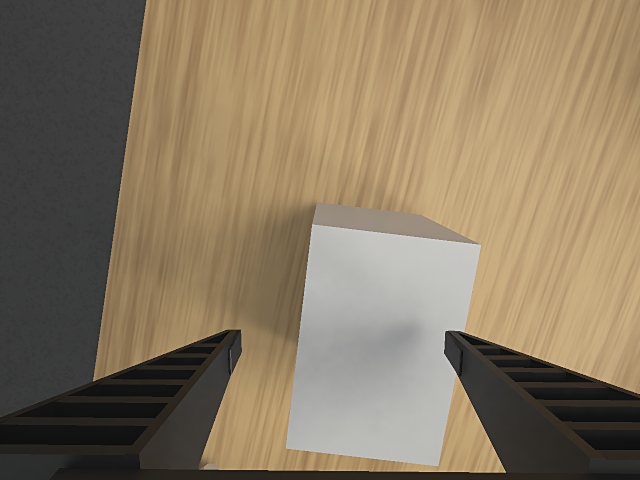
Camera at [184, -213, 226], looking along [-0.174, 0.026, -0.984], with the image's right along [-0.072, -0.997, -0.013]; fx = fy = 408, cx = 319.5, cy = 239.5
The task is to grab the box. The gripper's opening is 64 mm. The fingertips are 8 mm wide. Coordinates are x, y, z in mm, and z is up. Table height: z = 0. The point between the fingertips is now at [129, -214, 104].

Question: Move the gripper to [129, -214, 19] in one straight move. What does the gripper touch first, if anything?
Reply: The box
